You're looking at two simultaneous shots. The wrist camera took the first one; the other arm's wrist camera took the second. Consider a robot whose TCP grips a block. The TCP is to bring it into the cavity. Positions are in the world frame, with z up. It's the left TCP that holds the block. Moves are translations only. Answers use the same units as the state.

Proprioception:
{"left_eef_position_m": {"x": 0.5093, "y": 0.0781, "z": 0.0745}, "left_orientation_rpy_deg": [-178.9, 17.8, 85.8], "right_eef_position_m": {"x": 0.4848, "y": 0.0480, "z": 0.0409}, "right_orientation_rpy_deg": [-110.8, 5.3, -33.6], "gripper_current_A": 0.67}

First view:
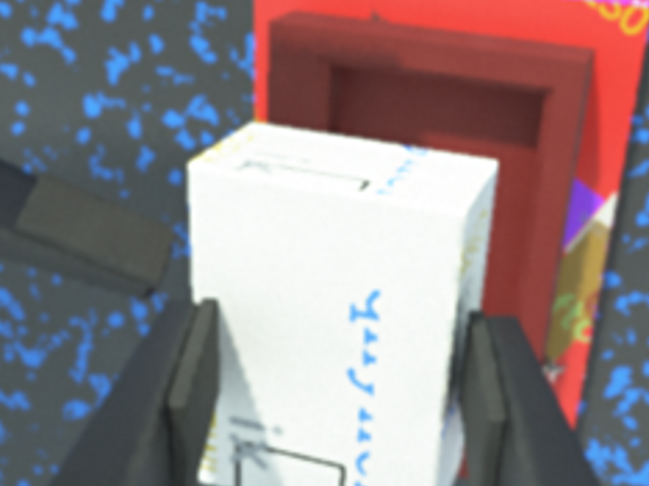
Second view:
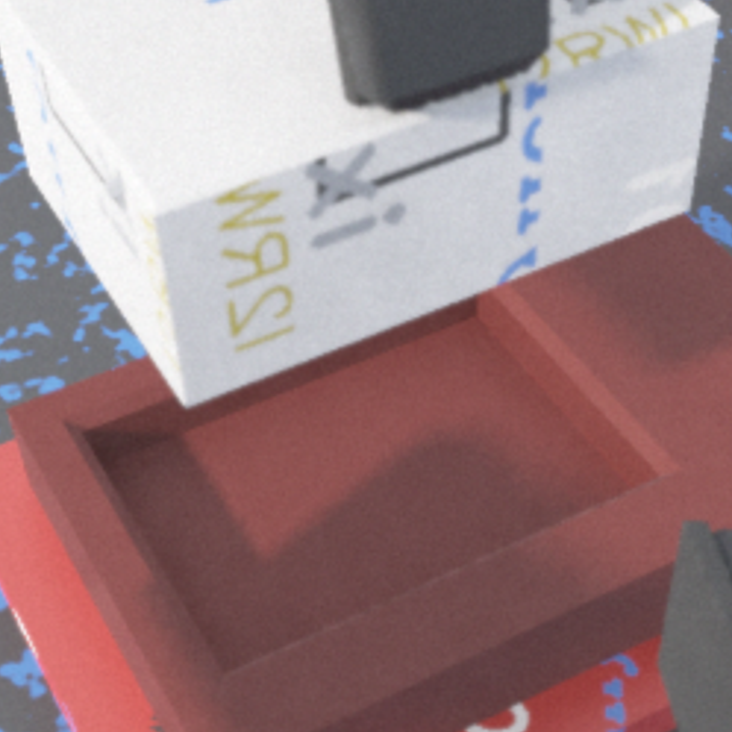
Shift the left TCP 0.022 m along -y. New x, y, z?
{"x": 0.5093, "y": 0.0561, "z": 0.0745}
